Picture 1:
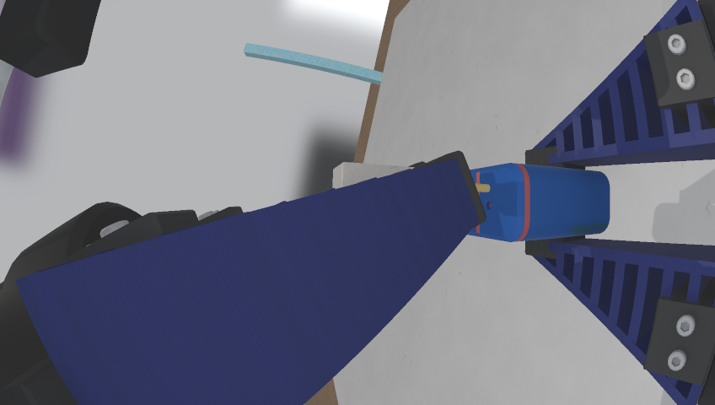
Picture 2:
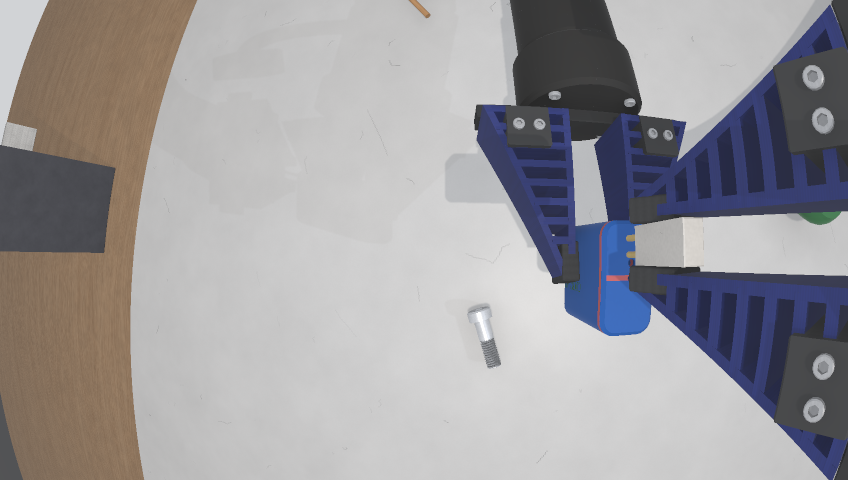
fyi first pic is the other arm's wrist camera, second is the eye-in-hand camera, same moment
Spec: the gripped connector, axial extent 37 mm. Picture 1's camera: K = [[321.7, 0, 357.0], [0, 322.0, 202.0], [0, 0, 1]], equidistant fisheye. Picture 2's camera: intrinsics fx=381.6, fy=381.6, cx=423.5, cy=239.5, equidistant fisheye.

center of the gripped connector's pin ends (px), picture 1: [481, 188]
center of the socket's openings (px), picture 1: [482, 205]
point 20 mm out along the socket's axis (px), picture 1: [418, 205]
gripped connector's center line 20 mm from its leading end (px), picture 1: [410, 183]
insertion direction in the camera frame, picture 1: [0.98, 0.00, 0.20]
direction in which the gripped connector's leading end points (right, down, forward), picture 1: [0.97, 0.04, 0.24]
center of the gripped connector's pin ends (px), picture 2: [628, 246]
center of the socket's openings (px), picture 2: [631, 270]
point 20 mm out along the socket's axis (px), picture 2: [663, 274]
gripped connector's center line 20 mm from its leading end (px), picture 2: [659, 244]
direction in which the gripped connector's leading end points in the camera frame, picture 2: [0.09, 0.04, 0.99]
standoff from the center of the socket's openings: 6 mm
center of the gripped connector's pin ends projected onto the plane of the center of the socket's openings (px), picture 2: [621, 246]
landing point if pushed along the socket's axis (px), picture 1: [499, 189]

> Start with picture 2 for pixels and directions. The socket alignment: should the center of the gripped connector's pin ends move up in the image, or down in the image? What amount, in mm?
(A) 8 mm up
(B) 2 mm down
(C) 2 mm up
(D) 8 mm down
D

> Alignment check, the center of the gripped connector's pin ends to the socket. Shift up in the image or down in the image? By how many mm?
8 mm down

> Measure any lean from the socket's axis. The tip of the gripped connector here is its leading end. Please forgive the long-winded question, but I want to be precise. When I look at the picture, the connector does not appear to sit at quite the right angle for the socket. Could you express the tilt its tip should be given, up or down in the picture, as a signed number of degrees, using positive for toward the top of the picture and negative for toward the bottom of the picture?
+2°

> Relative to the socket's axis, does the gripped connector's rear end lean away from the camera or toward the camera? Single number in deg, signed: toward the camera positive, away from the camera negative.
2

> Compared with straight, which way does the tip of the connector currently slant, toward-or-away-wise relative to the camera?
Away from the camera

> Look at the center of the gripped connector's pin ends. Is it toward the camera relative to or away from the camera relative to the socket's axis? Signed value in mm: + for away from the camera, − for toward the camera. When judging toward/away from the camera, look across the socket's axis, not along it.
-5

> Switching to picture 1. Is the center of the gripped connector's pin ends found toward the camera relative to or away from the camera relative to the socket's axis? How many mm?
8 mm toward

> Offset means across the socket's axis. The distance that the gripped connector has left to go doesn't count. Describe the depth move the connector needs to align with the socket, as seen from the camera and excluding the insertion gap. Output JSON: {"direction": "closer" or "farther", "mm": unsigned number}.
{"direction": "farther", "mm": 8}

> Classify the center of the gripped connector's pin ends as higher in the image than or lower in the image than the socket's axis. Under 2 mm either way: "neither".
higher

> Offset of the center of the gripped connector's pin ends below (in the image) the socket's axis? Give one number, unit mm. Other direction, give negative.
-4
